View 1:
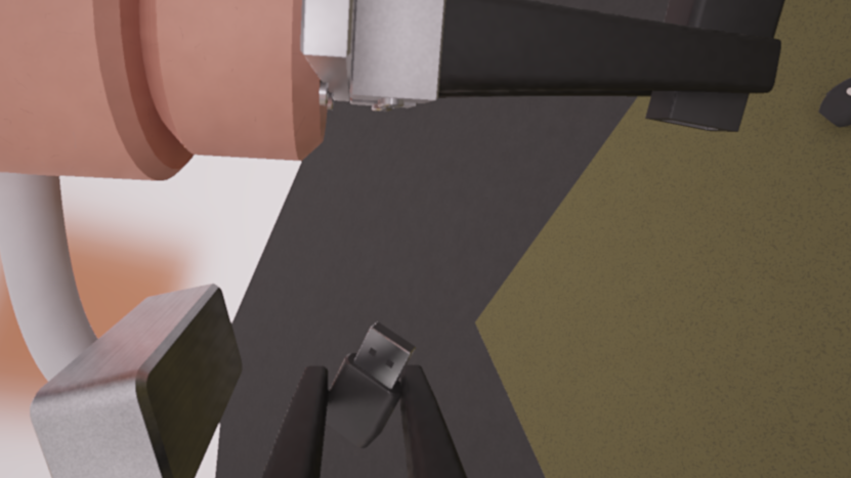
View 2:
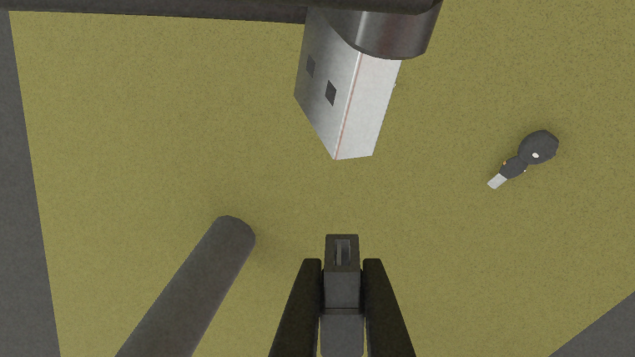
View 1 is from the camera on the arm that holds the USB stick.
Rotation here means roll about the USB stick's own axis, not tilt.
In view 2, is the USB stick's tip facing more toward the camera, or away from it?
away

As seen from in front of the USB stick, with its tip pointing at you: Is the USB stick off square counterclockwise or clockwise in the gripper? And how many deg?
clockwise, 28 degrees

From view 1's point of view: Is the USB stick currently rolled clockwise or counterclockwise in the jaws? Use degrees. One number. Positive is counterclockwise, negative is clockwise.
-28

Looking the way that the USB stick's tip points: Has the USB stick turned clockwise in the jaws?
no

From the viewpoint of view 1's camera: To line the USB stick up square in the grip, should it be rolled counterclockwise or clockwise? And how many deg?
counterclockwise, 28 degrees
